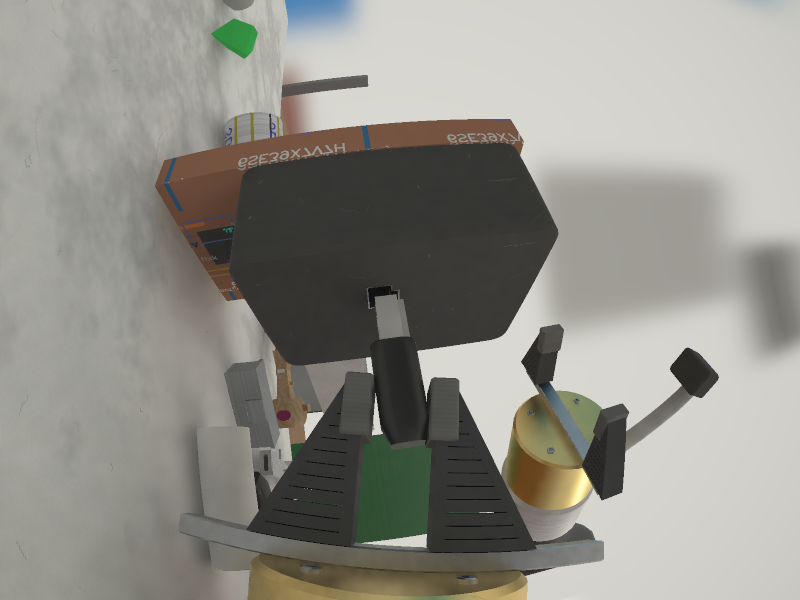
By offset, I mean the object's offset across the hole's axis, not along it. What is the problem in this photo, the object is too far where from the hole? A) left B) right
B
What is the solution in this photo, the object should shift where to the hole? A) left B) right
A
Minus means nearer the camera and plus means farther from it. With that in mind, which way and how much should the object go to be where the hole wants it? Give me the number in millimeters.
-1.0 mm
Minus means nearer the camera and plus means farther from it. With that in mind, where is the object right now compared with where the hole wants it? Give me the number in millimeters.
+1.0 mm
